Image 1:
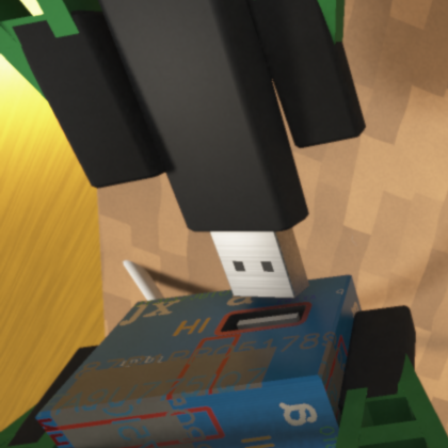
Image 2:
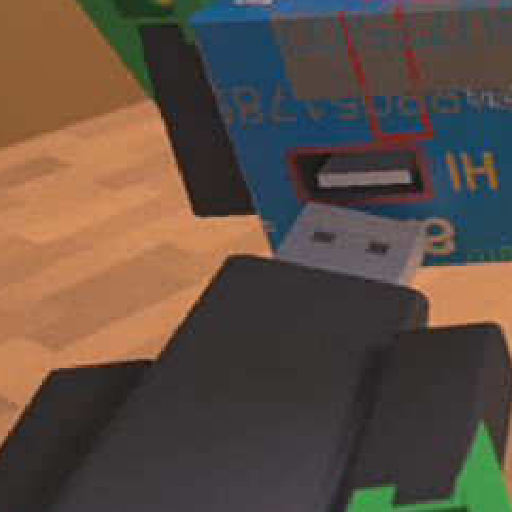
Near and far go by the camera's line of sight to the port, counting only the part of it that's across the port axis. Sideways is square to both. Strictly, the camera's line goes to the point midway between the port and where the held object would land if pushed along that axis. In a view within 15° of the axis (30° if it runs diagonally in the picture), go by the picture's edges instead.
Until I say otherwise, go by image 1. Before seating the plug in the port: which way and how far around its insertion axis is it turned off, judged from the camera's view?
clockwise 18°
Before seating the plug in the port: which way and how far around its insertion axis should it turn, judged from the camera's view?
counterclockwise 18°
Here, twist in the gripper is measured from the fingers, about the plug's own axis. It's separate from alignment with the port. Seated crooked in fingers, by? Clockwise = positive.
+20°
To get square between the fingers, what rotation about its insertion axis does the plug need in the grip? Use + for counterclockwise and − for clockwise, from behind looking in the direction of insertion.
20°
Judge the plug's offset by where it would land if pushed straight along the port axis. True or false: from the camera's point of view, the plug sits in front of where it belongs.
False
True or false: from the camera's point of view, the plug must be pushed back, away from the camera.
False
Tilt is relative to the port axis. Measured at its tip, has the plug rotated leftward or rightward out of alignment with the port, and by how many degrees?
Leftward, 2°
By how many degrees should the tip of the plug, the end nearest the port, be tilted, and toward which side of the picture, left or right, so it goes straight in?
2° to the right
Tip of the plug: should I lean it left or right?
Right.
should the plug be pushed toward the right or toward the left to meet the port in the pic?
toward the left
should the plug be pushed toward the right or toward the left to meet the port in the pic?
toward the left
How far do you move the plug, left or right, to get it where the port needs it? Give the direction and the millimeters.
2.6 mm left
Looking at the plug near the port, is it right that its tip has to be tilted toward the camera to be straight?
No
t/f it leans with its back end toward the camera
false
